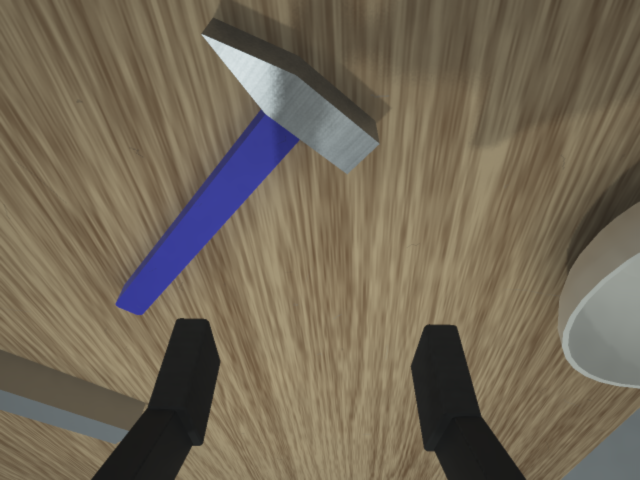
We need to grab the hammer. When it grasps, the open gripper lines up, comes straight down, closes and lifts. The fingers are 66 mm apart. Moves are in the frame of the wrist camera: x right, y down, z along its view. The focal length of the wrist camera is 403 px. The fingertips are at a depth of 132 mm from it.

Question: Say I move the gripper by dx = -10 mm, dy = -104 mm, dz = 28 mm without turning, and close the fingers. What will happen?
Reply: It's held firmly, and lifts cleanly.
